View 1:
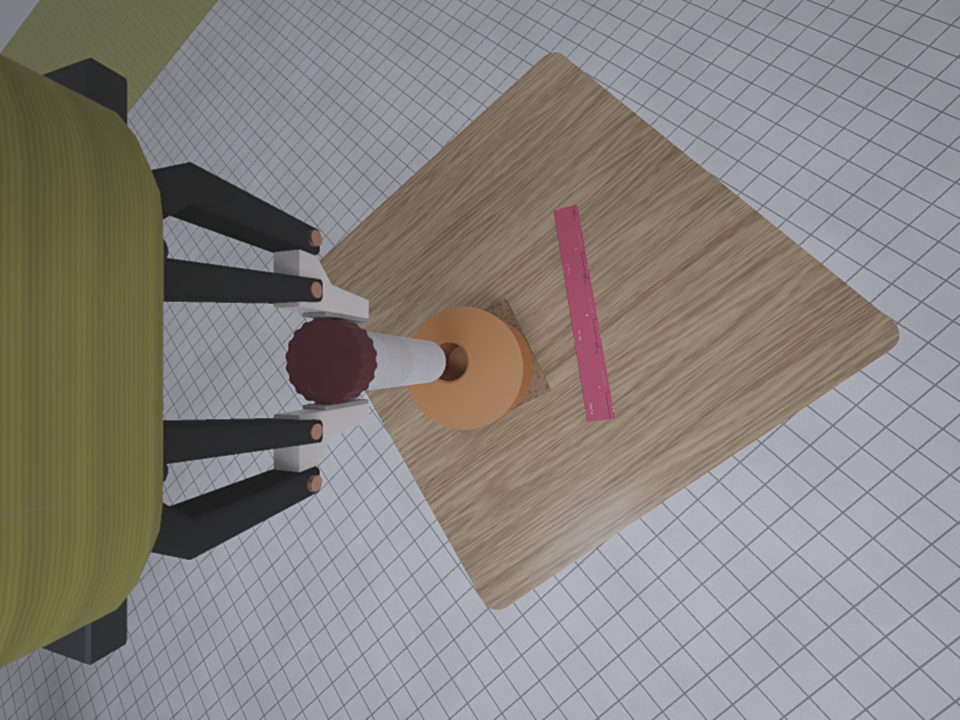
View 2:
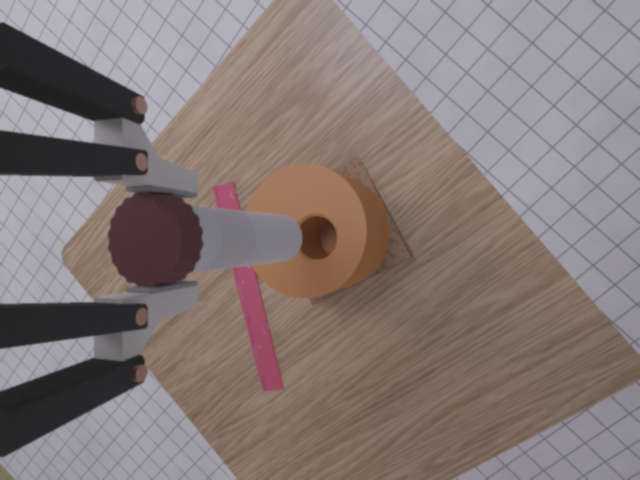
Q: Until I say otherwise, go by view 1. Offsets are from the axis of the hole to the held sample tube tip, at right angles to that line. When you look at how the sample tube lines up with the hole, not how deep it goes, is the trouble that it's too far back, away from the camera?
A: No

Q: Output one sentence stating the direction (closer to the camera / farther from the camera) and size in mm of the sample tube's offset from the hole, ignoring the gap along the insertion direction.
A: The sample tube is 1 mm closer to the camera.
